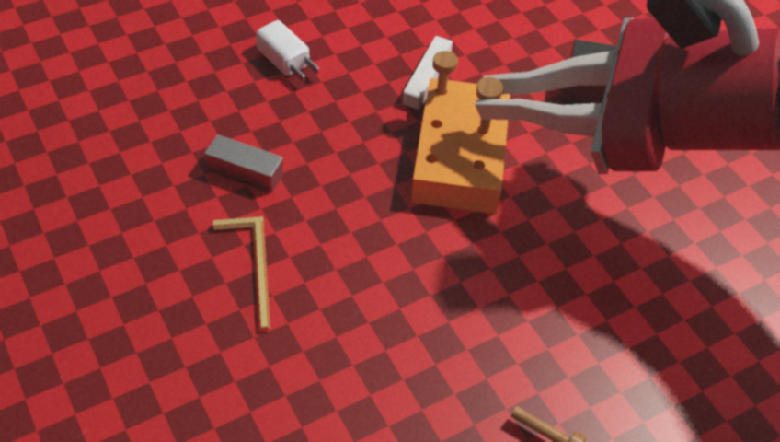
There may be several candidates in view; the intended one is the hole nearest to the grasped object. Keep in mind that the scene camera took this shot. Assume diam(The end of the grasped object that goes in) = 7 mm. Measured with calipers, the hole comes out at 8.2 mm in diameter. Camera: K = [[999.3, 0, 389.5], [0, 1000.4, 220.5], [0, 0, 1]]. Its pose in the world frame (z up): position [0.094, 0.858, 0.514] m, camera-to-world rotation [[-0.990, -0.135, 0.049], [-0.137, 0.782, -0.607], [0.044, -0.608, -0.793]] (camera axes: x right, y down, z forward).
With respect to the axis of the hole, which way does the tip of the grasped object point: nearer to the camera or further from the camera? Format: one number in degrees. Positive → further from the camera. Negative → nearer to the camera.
6
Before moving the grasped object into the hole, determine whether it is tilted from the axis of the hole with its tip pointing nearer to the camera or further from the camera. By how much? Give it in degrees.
6° further
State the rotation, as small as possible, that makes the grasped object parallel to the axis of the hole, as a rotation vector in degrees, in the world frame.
[6, -2, 0]
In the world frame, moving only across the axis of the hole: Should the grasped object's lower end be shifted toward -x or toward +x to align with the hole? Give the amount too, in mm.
0.9 mm +x
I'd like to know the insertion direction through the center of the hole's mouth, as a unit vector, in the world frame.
[0.00, 0.00, -1.00]
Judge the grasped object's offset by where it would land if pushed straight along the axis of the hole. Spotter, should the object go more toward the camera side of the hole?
No
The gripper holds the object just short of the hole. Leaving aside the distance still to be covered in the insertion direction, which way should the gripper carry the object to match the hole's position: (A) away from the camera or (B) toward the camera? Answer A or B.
A
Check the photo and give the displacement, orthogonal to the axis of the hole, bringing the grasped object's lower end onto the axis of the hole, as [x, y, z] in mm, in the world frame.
[0.9, -2.0, 0.0]
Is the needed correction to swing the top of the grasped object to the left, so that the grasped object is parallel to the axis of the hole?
No
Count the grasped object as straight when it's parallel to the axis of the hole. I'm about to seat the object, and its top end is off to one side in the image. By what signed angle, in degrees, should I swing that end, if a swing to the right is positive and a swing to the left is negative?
2°
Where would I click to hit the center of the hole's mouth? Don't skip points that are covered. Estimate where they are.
x=482, y=129
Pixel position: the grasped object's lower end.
x=484, y=126
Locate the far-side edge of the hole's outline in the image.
x=483, y=125
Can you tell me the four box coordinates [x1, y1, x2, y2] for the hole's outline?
[476, 125, 488, 134]
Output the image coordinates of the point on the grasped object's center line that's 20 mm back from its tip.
x=487, y=107
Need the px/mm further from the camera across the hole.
1.1
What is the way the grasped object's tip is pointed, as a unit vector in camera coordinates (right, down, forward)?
[0.01, 0.53, 0.85]
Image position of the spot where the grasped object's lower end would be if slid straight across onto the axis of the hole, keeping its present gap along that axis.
x=483, y=124
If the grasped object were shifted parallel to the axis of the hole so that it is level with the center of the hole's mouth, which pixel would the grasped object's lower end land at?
x=483, y=132
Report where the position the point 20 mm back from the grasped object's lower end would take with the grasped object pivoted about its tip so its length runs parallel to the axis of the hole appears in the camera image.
x=488, y=105
